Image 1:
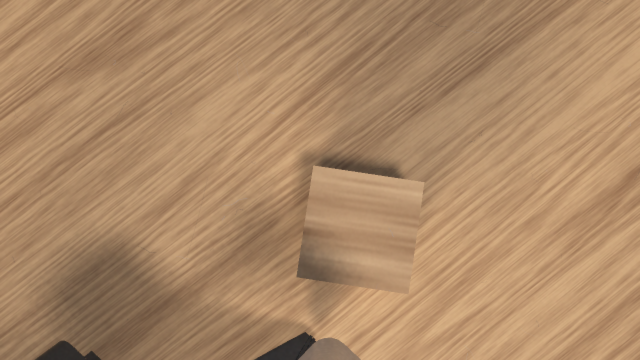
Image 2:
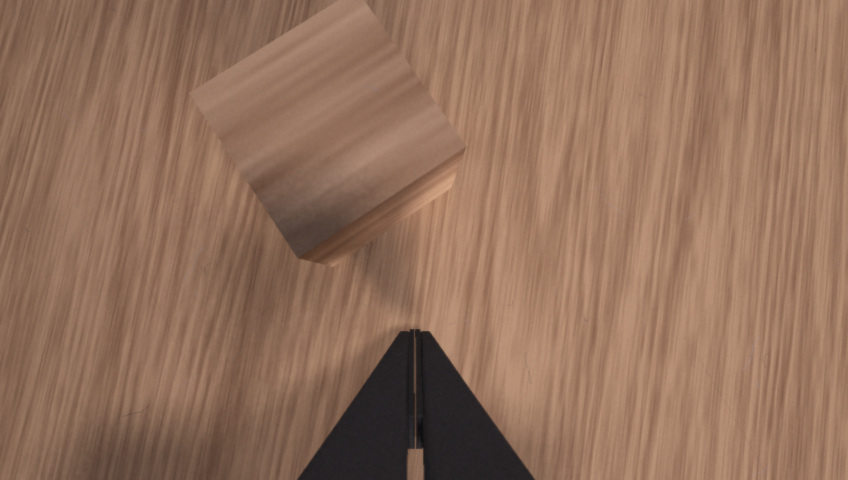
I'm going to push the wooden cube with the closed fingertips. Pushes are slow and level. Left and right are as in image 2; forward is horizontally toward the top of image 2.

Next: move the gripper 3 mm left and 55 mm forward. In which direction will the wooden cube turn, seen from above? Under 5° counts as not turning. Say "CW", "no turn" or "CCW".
CCW
